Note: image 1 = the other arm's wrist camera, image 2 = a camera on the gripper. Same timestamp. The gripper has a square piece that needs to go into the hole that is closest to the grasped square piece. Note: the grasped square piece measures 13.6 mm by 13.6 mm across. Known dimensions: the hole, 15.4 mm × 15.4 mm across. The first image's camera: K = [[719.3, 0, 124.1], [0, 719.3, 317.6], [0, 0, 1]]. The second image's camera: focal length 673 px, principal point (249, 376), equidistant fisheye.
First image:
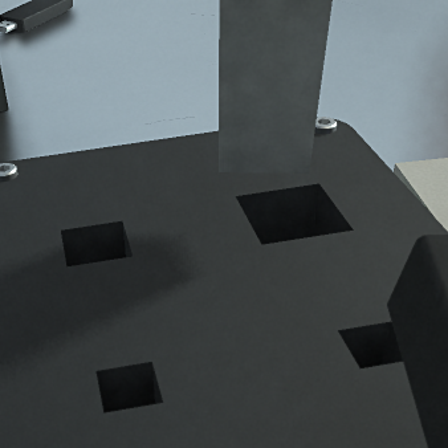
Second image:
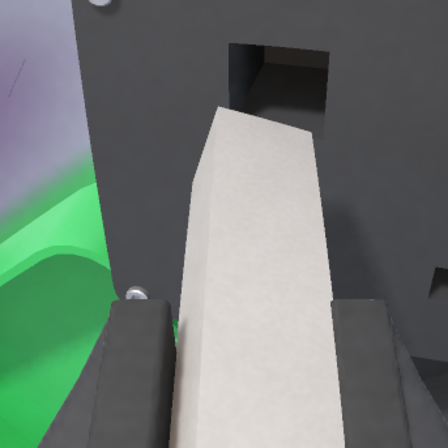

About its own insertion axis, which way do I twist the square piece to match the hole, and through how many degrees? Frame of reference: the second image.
Counterclockwise, through 18 degrees.

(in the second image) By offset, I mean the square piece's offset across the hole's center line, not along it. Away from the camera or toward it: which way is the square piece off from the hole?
away

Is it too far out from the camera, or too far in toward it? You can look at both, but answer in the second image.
Too far out from the camera, 5.3 mm.

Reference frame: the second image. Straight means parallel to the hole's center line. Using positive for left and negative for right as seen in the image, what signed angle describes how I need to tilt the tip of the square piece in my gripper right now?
-12°

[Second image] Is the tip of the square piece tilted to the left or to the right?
The tip is tilted to the left.

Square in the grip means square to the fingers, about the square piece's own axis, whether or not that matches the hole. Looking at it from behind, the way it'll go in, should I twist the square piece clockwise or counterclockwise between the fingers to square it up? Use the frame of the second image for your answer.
counterclockwise

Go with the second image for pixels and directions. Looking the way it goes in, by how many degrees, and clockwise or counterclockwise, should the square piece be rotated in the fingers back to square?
It should be rotated 18° counterclockwise back to square.

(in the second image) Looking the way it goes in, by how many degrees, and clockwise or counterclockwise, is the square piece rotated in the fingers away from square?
It's rotated 18° clockwise away from square.
